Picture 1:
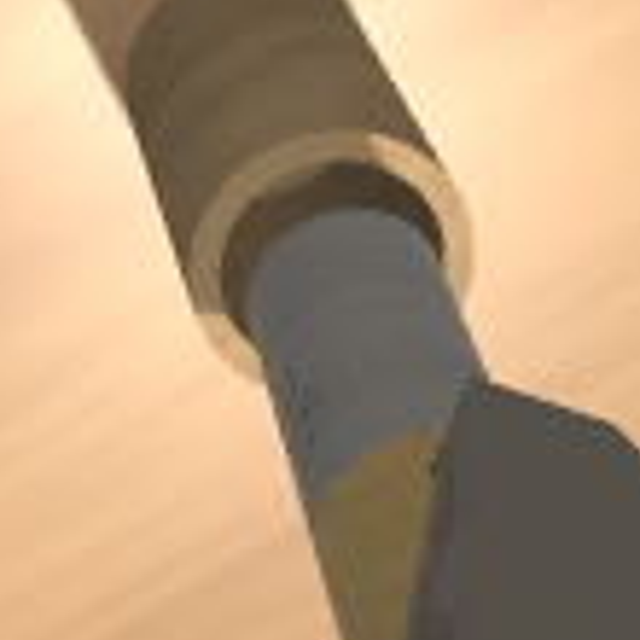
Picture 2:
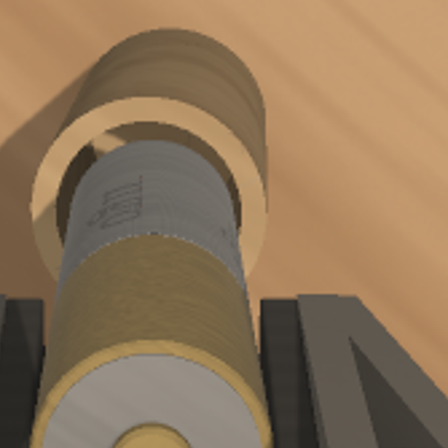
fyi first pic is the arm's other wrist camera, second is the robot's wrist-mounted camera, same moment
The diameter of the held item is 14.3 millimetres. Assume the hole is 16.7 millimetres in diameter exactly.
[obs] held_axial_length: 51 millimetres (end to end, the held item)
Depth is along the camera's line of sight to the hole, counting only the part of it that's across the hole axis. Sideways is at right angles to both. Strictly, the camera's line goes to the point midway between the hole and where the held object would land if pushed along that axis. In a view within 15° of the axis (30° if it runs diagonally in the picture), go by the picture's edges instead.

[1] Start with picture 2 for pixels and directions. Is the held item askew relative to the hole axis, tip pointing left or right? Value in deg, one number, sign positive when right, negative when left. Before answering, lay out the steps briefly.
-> Tip at [151, 219]
30 mm back along its center line: [151, 340]
If it were straight, that would be at [123, 340]
The difference has a component of 27.8 px right
At about 14.37 px/mm, that's 27.8 / 14.37 = 1.9 mm
Its tail end leans asin(1.9 / 30) = 4° that way, so its tip points left
=> -4
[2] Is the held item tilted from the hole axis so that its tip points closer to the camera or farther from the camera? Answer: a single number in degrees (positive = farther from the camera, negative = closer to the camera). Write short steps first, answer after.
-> Tip at [151, 219]
30 mm back along its center line: [151, 340]
If it were straight, that would be at [123, 340]
The difference has a component of 6.4 px closer to the camera
At about 13.88 px/mm, that's 6.4 / 13.88 = 0.5 mm
Its tail end leans asin(0.5 / 30) = 1° that way, so its tip points farther from the camera
=> 1
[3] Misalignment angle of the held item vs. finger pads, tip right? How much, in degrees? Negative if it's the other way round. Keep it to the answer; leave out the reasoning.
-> 0
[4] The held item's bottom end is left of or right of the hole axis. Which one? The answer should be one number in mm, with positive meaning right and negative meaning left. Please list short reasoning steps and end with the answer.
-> Tip at [151, 219], hole at [148, 213]
Gap along the axis ≈ 3.2 mm
Pushed straight in, it lands at [154, 209]
Its miss has a component of 4.8 px right
Scale that way ≈ 11.23 px/mm
Offset = 4.8 / 11.23 = 0.4 mm
=> 0.4
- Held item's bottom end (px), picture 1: [345, 296]
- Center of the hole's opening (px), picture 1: [333, 269]
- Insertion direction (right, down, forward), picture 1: [-0.22, -0.56, 0.80]
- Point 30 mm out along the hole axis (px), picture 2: [119, 329]
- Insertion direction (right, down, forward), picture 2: [0.07, -0.12, 0.99]
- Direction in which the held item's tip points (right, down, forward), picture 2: [0.00, -0.12, 0.99]
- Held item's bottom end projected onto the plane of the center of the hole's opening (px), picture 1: [336, 276]
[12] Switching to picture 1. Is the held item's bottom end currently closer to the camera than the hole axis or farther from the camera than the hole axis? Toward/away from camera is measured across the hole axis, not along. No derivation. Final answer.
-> Farther
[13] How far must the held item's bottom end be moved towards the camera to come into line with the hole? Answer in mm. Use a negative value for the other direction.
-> 0.7
